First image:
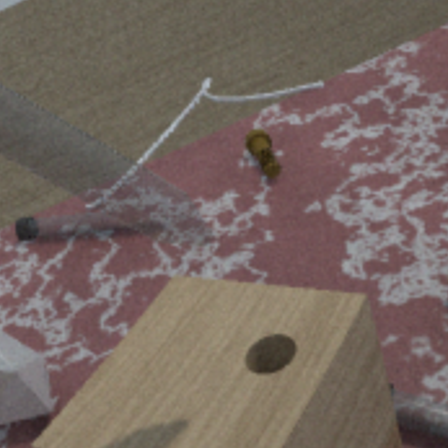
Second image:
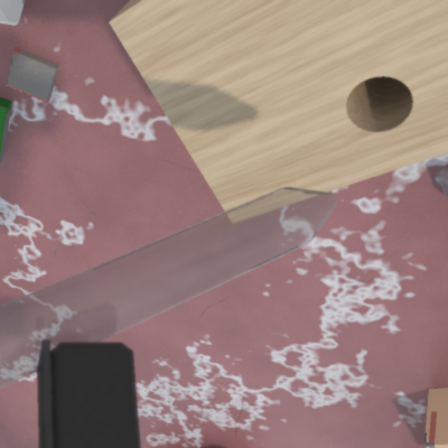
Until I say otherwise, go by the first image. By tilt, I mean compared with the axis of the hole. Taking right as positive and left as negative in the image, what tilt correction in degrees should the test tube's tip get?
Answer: -31°

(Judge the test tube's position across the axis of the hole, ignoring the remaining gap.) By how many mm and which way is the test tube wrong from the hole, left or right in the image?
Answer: 3 mm left

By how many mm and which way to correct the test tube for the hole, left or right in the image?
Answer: 3 mm right

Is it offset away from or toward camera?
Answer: Toward

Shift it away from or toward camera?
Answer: Away

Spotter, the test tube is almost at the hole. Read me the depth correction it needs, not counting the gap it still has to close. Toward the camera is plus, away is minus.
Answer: -2 mm
